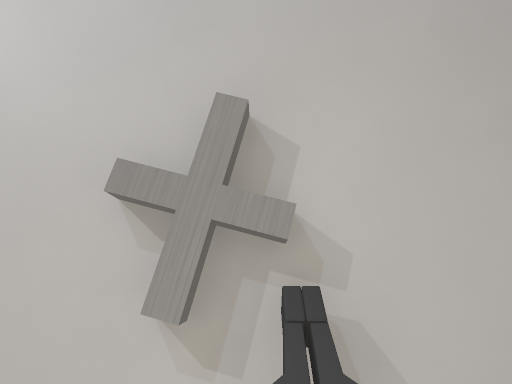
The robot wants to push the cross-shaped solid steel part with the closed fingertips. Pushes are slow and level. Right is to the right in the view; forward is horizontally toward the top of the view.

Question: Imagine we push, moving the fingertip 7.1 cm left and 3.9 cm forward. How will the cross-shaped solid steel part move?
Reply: It slides, and turns clockwise by about 45° (seen from above).

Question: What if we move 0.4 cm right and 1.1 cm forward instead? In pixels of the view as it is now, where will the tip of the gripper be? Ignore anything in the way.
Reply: [307, 269]

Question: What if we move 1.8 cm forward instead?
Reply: [298, 252]
